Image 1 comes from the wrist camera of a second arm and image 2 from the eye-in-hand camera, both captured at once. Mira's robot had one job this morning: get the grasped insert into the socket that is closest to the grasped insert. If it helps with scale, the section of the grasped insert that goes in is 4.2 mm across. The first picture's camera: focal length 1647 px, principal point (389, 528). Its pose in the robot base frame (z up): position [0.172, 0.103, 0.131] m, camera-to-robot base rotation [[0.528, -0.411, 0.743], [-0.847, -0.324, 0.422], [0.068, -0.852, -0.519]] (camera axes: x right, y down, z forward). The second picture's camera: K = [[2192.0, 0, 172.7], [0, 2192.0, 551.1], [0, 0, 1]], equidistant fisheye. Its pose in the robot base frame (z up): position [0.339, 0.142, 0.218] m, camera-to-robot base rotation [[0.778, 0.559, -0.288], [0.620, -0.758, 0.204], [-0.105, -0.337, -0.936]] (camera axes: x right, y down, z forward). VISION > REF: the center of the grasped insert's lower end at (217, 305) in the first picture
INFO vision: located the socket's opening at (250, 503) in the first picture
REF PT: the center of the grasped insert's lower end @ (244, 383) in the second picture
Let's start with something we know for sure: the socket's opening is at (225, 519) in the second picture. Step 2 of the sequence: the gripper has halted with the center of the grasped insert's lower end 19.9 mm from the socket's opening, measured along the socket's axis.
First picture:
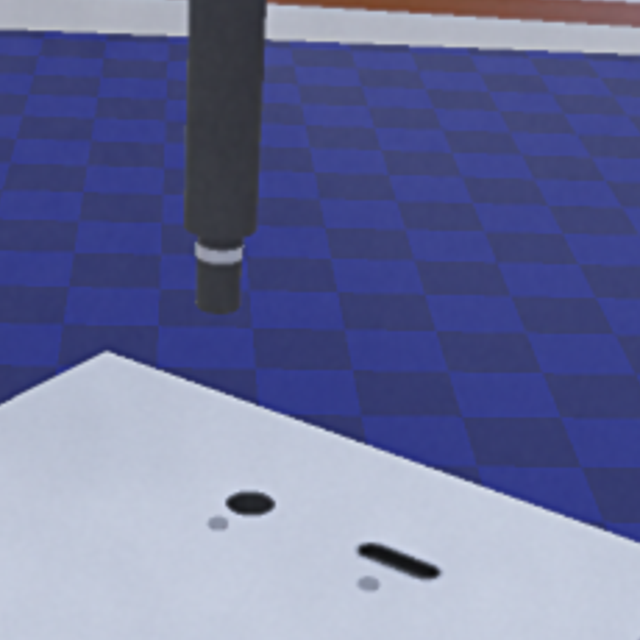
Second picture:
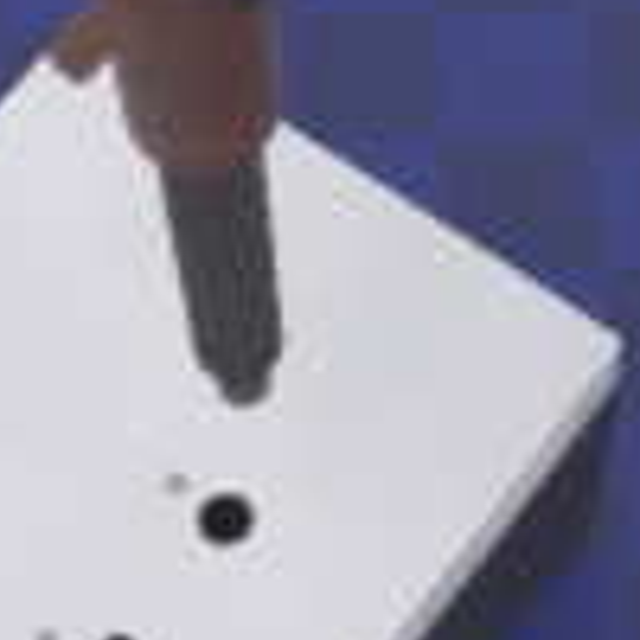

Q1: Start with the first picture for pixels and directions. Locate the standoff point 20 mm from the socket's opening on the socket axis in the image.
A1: (255, 318)
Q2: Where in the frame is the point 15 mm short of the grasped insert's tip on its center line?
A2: (222, 150)
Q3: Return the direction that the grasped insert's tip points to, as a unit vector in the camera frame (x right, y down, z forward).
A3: [-0.08, 0.86, 0.50]
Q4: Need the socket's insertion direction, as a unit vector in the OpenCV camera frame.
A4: [-0.07, 0.85, 0.52]
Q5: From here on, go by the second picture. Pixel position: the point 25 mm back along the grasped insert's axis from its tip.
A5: (221, 234)
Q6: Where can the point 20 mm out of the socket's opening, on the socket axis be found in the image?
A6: (203, 426)
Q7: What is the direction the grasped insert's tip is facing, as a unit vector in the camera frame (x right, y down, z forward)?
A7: [0.09, 0.32, 0.94]
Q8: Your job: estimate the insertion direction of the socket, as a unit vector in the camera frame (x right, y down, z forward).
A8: [0.10, 0.34, 0.94]
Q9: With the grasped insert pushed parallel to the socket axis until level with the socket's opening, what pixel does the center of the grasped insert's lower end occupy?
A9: (261, 479)
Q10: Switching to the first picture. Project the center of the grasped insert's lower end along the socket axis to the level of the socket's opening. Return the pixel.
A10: (215, 487)
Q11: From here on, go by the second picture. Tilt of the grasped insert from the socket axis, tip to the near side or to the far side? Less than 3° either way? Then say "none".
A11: none
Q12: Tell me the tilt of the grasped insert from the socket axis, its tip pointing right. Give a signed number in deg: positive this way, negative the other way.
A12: -1
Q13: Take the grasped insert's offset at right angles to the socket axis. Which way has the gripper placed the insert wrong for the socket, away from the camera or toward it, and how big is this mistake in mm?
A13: Away from the camera, 2.8 mm.
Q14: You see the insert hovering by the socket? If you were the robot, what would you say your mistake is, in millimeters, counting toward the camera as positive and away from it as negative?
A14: -2.8 mm
